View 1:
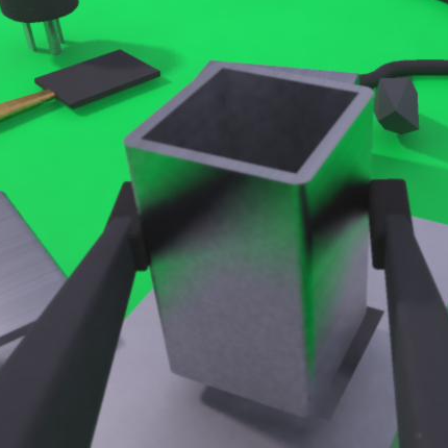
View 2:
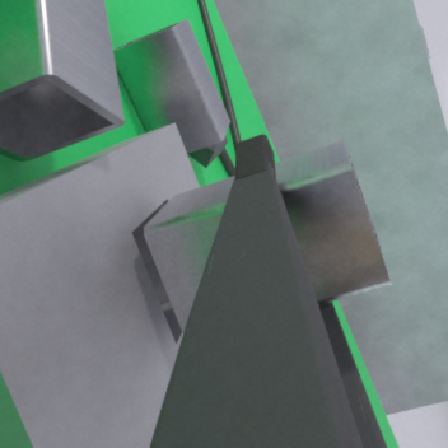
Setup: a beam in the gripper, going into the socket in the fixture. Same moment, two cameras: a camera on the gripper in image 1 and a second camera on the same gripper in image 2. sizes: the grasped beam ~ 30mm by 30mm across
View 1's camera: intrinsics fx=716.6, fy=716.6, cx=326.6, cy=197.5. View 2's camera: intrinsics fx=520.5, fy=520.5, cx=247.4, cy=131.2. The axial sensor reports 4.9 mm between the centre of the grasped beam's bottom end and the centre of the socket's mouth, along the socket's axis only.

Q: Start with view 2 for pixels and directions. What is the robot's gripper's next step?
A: Shift the beam 5.1 mm further from the camera. Then slide it straight in.
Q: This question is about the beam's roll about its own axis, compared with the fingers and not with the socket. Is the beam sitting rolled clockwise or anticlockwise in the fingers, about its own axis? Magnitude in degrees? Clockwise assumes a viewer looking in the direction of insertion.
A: Clockwise, 22 degrees
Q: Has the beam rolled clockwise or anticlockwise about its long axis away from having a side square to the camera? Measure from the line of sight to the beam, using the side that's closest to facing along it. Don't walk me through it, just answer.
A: Anticlockwise
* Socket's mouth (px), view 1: x=290, y=339
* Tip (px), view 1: x=272, y=337
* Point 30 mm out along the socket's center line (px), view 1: x=283, y=224
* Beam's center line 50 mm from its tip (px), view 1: x=255, y=114
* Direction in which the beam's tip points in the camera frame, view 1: [0.01, 0.81, 0.59]
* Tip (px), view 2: x=181, y=261
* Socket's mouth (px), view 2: x=171, y=264
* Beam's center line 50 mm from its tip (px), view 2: x=365, y=206
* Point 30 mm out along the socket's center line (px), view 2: x=273, y=232
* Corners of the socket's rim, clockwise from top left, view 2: x=131, y=232, x=167, y=198, x=203, y=290, x=176, y=344
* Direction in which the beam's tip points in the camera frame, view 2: [-0.93, 0.32, 0.18]
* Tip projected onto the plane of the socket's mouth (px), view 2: x=164, y=266
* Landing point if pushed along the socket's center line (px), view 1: x=273, y=354
